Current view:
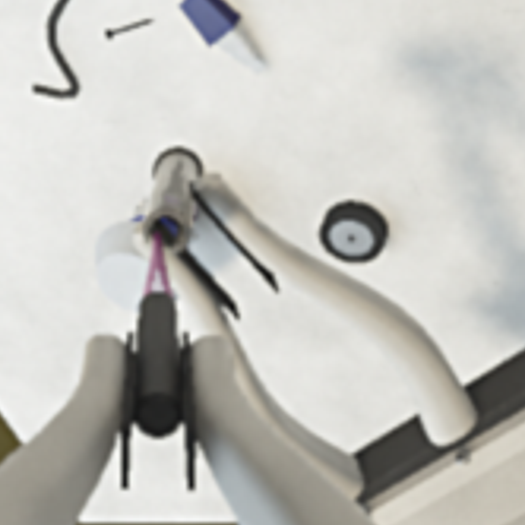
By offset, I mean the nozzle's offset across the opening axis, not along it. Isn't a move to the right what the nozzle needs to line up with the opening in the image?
Yes
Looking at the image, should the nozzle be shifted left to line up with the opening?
No
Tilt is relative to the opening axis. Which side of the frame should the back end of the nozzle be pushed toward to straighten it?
Left
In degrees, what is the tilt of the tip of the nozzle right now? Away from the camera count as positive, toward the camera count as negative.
+3°
